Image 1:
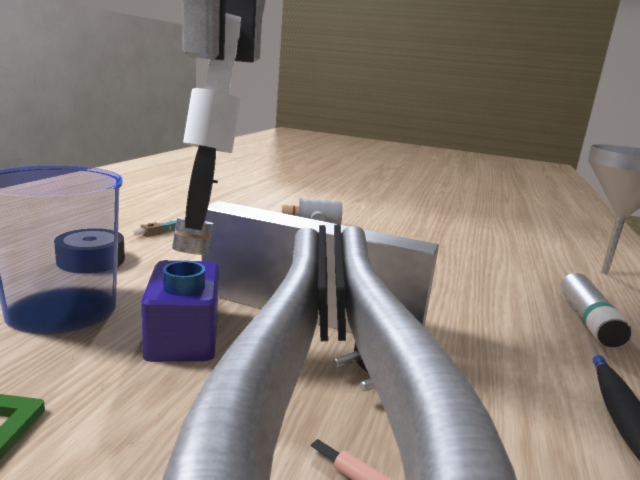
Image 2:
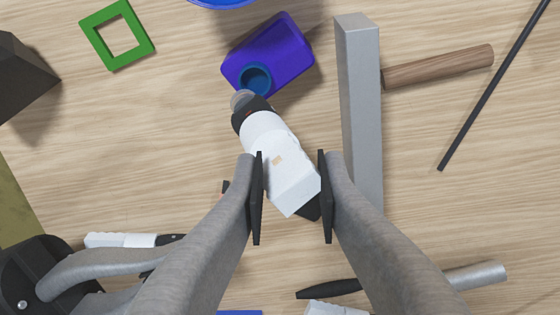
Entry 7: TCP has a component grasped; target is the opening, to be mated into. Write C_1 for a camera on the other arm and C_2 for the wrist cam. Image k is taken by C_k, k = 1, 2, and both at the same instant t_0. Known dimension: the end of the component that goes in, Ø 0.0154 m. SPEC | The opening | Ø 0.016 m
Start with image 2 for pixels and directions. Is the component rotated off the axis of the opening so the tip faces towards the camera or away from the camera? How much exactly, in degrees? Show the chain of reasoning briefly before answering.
Tip at (244,102)
50 mm back along its center line: (265,137)
If it were straight, that would be at (233,142)
The difference has a component of 10.3 px towards the camera
At about 2.11 px/mm, that's 10.3 / 2.11 = 4.9 mm
Its back end leans asin(4.9 / 50) = 6° that way, so its tip points away from the camera
Answer: 6° away

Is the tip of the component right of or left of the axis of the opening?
Left

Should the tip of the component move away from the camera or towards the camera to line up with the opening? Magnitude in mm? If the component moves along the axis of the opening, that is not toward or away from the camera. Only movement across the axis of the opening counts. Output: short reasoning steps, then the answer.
Image 2: tip at (244,102), opening at (254,81)
Image 1: tip at (190,251), opening at (184,268)
Let g be the gap along the axis, d the offset away from image 2's camera, and s the offset to the right in image 2
s ≈ -2.9 mm
In image 2 it looks 12.1 mm out along the axis: 0.3 g + 0.96 d + 0.02 s = 12.1
In image 1 it looks 7.6 mm out along the axis: 0.92 g - 0.33 d + 0.21 s = 7.6
Solving: g = 12.1 mm, d = 8.9 mm
Answer: 8.9 mm towards
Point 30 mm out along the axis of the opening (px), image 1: (184,205)
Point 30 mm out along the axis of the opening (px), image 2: (250,99)
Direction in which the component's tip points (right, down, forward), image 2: [-0.26, -0.42, 0.87]
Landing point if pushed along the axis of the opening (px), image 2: (245,95)
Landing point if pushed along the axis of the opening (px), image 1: (190,277)
